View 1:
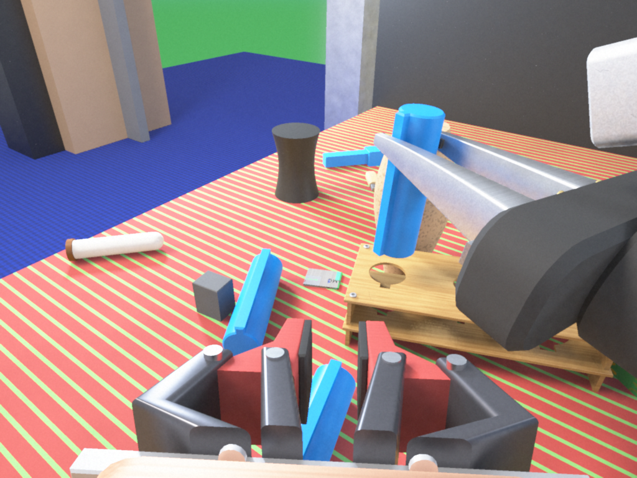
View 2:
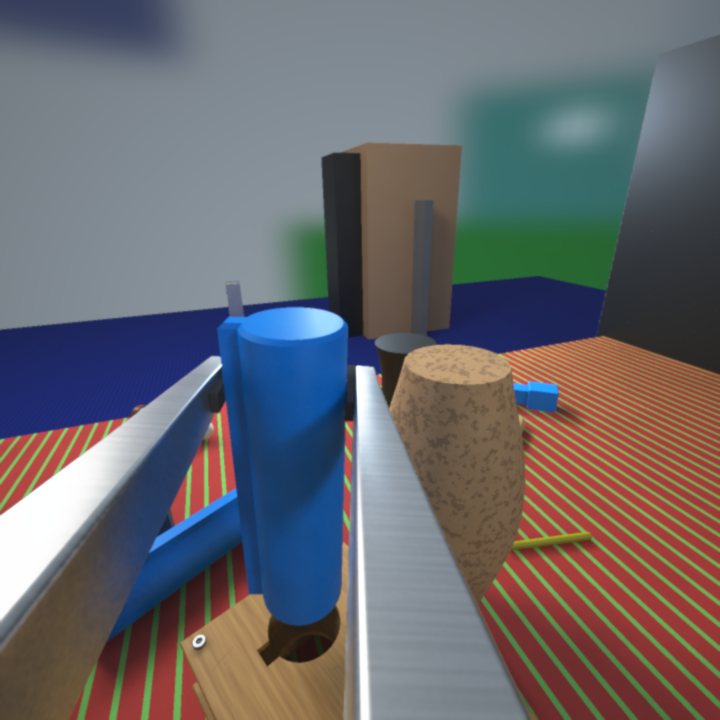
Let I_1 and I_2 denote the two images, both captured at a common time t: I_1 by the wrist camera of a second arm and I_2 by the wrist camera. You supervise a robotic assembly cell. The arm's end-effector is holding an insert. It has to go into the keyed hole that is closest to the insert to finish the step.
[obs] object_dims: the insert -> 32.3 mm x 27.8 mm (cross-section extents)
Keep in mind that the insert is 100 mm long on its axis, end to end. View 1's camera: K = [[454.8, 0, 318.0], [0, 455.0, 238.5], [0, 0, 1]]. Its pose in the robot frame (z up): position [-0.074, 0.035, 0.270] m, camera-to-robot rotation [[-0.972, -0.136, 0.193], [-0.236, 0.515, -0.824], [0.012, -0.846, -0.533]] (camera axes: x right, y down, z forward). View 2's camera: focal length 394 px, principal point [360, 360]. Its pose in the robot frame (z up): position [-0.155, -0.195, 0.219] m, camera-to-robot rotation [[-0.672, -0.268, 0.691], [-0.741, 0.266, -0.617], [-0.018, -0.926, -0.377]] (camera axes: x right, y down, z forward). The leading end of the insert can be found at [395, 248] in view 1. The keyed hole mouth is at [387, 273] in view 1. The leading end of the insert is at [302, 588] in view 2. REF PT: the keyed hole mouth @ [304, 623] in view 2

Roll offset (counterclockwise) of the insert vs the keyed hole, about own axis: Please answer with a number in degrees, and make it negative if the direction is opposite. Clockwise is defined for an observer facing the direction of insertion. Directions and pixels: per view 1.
-42

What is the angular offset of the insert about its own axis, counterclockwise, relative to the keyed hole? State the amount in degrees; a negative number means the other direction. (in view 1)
-42

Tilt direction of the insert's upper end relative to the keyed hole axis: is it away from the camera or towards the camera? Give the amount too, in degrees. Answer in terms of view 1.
1° away

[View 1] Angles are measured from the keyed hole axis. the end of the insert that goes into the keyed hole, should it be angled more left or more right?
right

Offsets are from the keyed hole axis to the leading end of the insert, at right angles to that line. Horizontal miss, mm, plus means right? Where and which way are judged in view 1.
3.3 mm

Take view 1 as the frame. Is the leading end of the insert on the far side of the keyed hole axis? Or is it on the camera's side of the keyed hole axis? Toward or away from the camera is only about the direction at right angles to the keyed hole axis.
Camera's side
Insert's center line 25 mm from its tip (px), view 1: [401, 218]
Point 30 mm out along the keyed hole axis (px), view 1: [391, 239]
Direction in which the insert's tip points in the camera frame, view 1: [-0.08, 0.85, 0.53]
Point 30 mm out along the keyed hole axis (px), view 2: [298, 567]
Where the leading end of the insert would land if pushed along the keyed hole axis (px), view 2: [307, 631]
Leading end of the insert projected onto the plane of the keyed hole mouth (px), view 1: [391, 274]

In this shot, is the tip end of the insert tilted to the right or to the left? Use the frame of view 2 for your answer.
It's tilted to the left.
